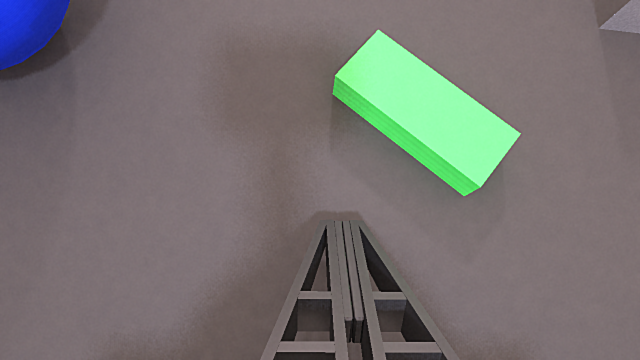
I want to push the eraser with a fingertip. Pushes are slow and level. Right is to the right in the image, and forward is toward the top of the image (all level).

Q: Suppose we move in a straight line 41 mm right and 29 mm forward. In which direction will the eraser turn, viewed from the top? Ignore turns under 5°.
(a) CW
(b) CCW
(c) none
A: b
